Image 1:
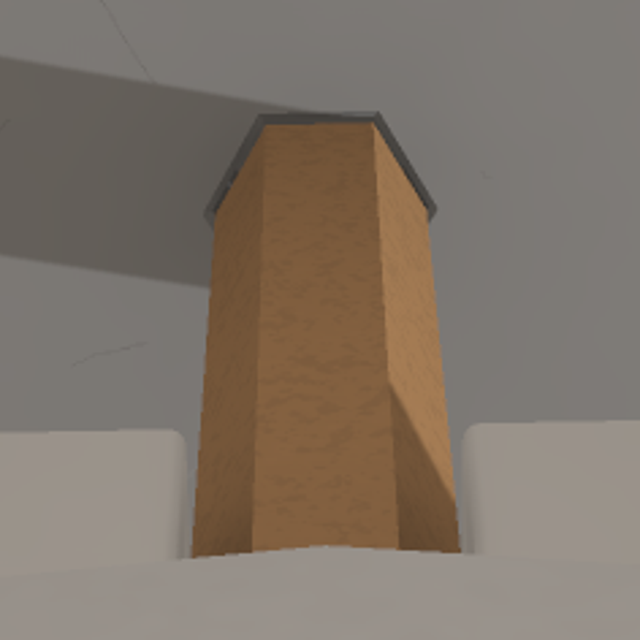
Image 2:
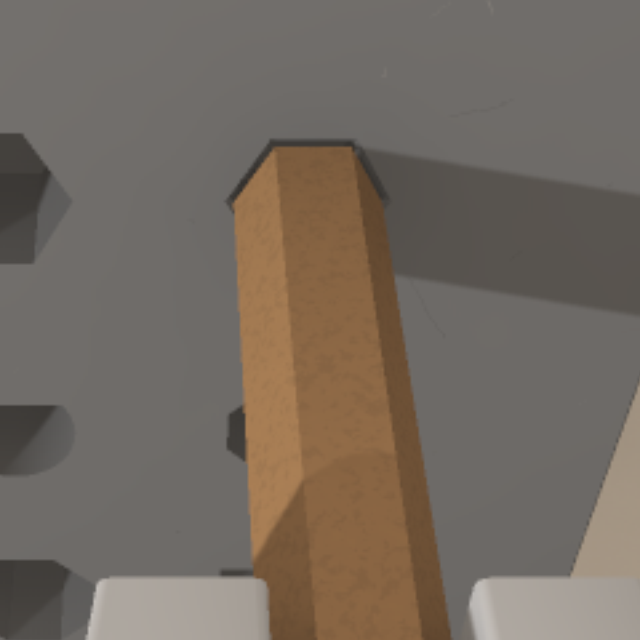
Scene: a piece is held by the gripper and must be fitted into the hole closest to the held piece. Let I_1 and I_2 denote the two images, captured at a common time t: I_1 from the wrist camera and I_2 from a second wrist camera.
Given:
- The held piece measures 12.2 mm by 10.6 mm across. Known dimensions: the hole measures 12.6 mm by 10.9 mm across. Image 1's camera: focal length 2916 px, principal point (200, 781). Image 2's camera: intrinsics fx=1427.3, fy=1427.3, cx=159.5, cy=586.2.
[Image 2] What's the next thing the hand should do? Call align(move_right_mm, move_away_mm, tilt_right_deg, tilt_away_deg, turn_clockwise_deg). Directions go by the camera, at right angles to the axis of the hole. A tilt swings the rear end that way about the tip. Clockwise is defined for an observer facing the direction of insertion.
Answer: align(0.0, 0.0, 0, 0, 0)
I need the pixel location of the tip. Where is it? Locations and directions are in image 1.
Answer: (320, 212)
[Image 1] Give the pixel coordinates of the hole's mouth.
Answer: (320, 211)
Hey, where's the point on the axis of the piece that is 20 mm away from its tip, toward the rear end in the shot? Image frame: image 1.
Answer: (322, 350)
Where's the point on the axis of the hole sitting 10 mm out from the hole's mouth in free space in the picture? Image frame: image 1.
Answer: (320, 276)
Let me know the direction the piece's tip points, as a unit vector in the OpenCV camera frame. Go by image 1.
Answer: [0.03, -0.52, 0.85]
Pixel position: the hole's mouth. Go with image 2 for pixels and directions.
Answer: (308, 201)
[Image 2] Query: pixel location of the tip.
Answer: (308, 202)
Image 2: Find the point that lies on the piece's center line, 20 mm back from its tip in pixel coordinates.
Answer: (325, 369)
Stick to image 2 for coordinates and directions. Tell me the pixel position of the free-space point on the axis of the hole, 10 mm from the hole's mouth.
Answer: (316, 280)
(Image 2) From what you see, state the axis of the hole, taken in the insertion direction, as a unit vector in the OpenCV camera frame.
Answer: [0.00, -0.78, 0.62]
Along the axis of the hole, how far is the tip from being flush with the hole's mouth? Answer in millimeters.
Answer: 0.2 mm
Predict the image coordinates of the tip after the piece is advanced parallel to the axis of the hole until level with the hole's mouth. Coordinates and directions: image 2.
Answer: (307, 201)
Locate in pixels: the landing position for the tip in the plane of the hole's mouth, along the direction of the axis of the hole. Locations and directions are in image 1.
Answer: (320, 211)
